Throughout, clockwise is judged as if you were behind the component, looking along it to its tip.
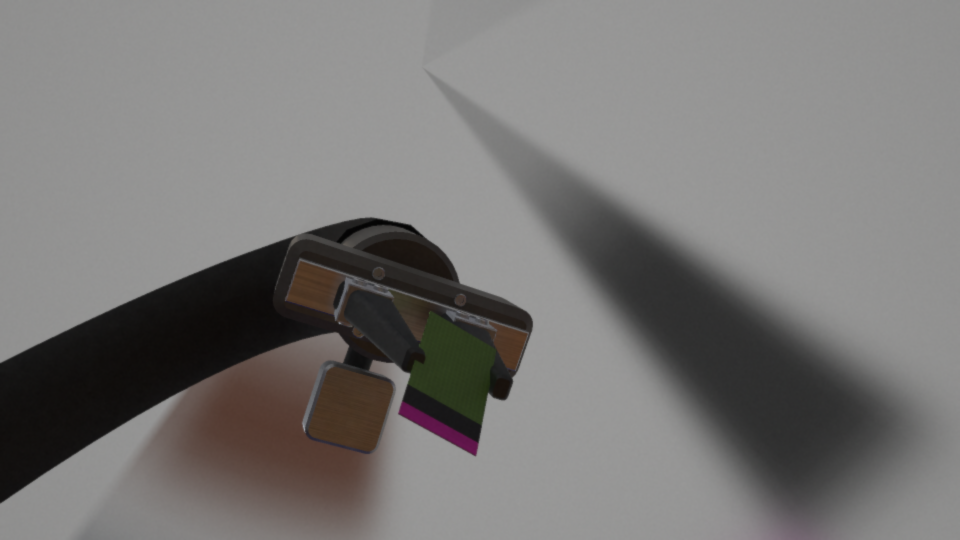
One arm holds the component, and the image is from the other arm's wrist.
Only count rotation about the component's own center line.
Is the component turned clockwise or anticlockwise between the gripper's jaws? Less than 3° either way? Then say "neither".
anticlockwise
